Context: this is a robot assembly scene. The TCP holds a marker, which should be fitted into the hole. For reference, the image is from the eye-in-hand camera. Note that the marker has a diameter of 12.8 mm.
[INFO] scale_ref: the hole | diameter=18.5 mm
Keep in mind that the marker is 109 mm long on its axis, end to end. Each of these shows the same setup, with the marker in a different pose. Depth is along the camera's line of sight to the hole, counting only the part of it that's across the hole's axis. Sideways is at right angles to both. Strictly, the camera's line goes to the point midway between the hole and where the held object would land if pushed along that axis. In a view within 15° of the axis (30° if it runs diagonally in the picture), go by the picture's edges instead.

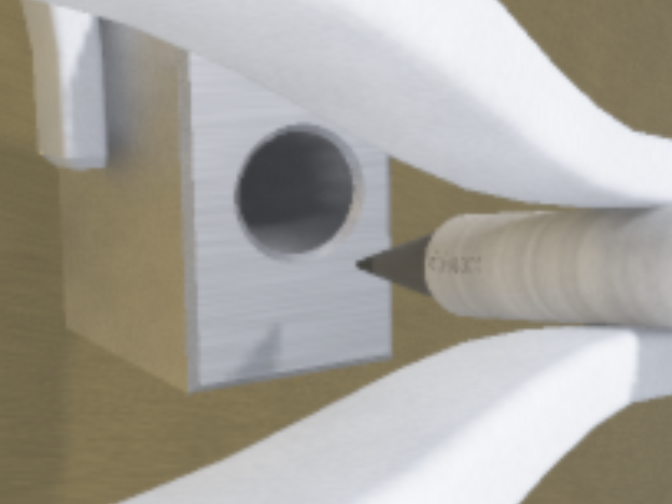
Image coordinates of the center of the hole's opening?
(301, 194)
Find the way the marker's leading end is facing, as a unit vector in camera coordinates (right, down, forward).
[-0.62, 0.03, 0.79]

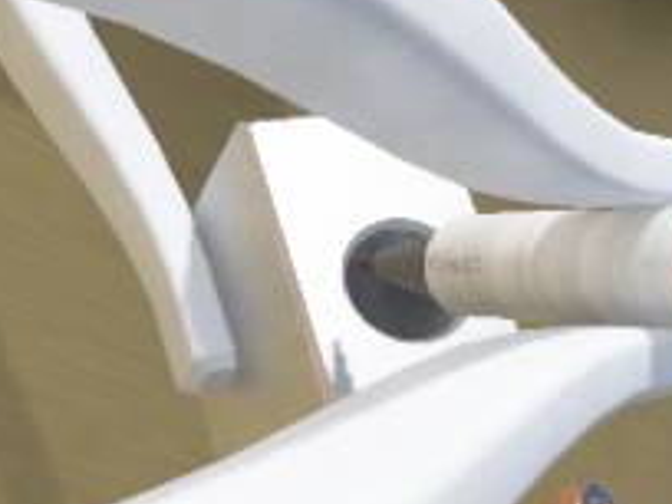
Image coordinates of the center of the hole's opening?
(408, 279)
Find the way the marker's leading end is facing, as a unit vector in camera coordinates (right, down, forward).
[-0.62, 0.03, 0.79]

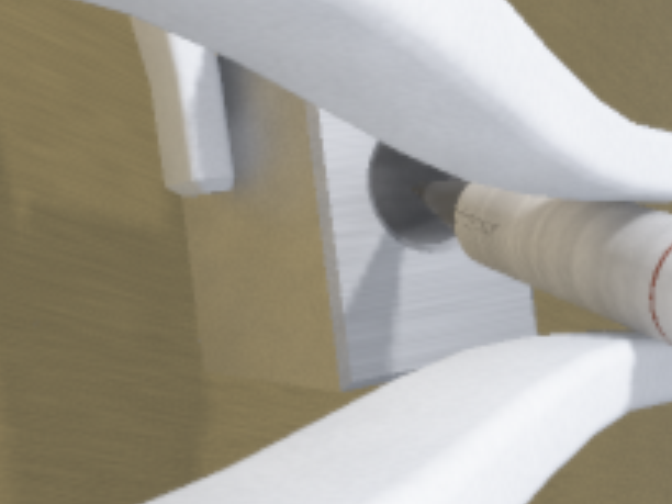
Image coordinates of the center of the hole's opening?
(432, 181)
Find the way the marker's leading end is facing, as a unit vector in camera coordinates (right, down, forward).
[-0.50, -0.13, 0.85]

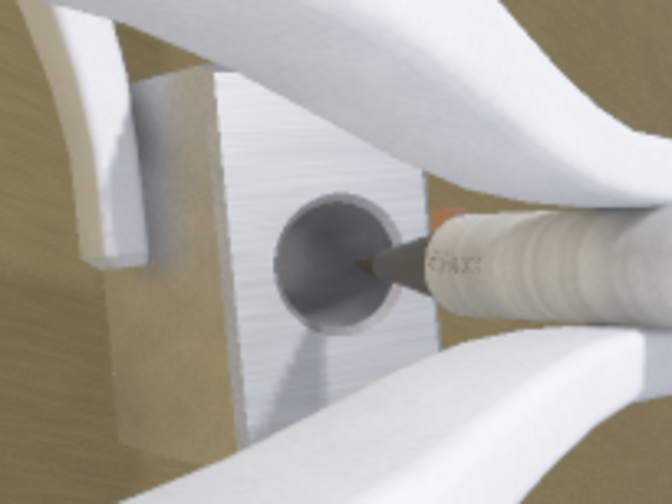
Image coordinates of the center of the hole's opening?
(342, 264)
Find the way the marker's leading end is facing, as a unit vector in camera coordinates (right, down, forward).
[-0.62, 0.03, 0.79]

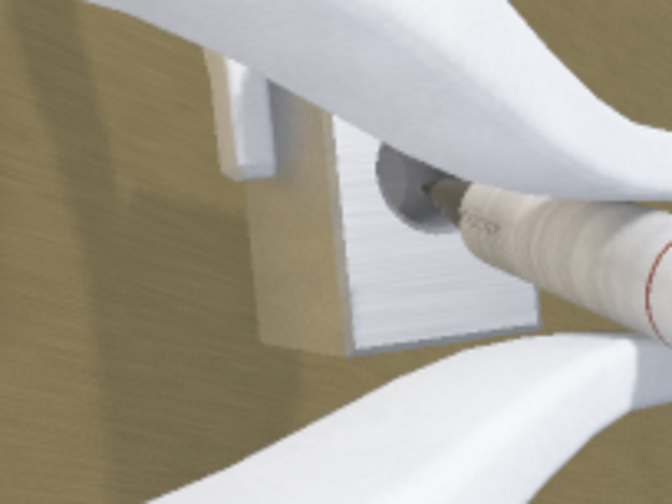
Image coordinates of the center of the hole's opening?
(439, 169)
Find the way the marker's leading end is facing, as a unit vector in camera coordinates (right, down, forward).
[-0.48, -0.13, 0.86]

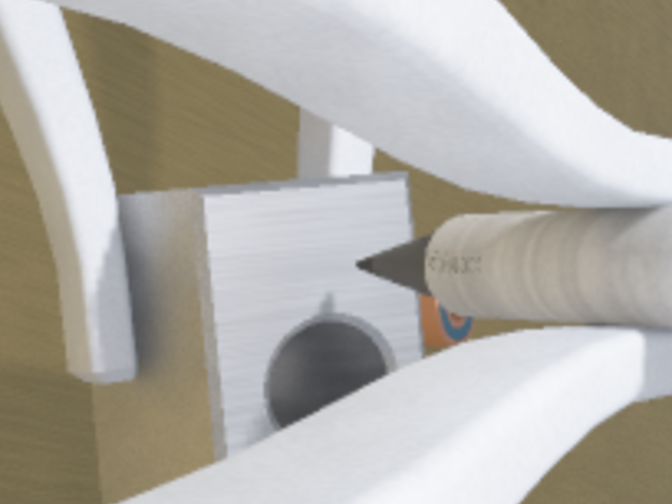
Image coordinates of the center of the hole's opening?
(333, 385)
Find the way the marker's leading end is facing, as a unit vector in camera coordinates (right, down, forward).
[-0.62, 0.03, 0.79]

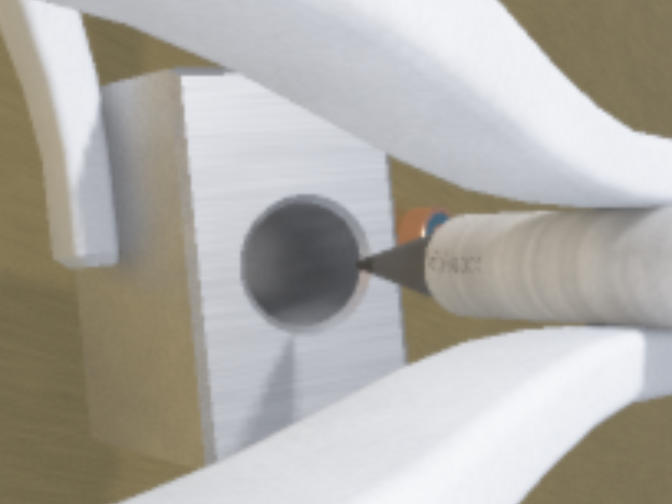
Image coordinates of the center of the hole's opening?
(307, 264)
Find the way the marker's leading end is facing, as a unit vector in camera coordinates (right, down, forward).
[-0.62, 0.03, 0.79]

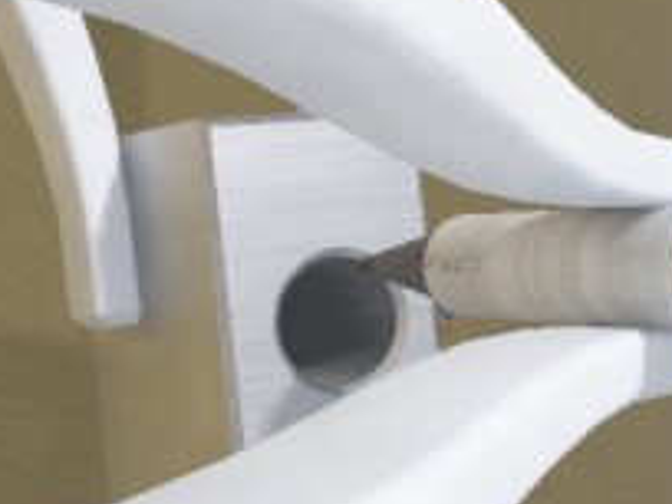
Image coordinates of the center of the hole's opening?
(343, 320)
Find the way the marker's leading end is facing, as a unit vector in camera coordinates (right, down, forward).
[-0.62, 0.03, 0.79]
